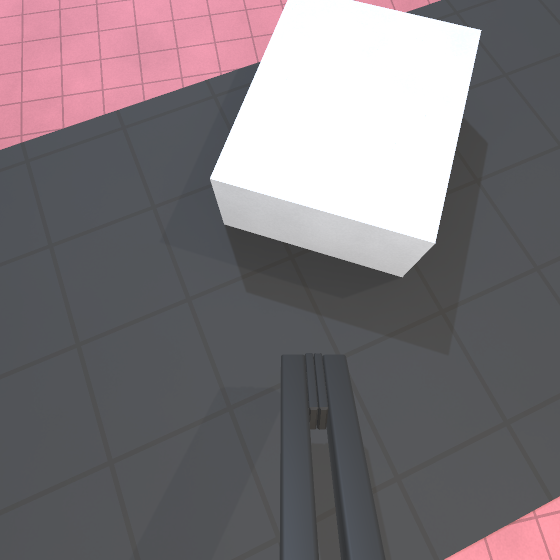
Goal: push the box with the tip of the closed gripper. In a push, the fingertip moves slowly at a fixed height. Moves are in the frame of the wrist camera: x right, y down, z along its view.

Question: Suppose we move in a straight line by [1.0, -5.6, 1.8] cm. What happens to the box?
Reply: It slides along with almost no turn.
